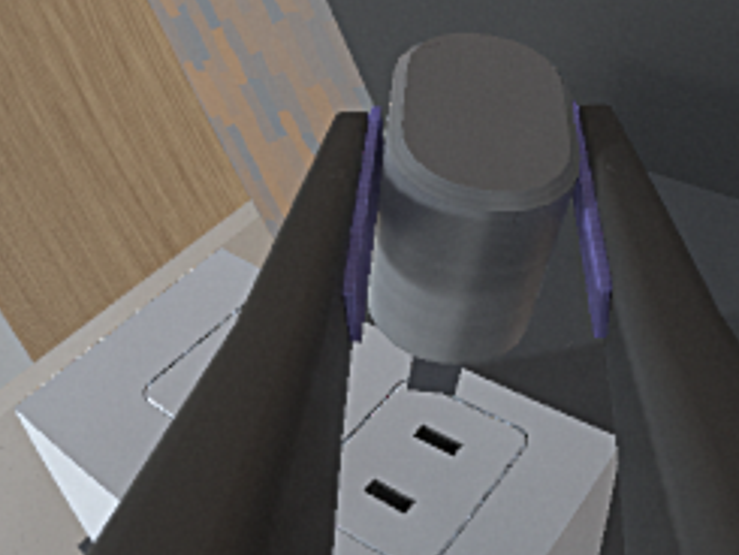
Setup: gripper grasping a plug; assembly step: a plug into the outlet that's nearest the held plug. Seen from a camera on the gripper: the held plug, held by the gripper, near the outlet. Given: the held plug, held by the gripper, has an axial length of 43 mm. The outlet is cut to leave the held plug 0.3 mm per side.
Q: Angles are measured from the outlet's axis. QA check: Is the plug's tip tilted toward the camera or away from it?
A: The tip is tilted 7° away from the camera.

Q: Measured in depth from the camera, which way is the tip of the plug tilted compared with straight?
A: Away from the camera

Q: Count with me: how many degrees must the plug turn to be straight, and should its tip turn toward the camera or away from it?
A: 7 degrees, toward the camera.

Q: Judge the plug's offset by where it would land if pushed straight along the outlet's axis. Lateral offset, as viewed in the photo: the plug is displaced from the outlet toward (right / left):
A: Right

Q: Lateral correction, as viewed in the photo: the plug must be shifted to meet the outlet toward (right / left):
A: Left

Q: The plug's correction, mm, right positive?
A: -3.9 mm

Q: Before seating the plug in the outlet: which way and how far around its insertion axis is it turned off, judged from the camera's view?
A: counterclockwise 33°

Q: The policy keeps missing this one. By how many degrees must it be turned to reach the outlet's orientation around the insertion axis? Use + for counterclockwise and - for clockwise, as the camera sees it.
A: -33°

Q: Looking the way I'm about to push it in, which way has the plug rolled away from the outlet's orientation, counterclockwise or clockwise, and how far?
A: Counterclockwise, 33°.

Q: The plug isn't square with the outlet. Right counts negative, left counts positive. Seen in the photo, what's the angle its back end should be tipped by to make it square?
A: 9°

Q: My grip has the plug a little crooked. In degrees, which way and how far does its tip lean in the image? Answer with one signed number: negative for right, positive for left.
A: 9°

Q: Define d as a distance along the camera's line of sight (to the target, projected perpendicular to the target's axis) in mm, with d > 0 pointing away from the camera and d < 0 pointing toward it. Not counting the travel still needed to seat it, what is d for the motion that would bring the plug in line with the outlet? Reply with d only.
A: -2.6

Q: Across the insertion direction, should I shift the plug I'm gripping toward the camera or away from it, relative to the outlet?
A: I should shift it toward the camera.

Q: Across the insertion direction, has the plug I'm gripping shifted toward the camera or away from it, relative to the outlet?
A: It has shifted away from the camera.
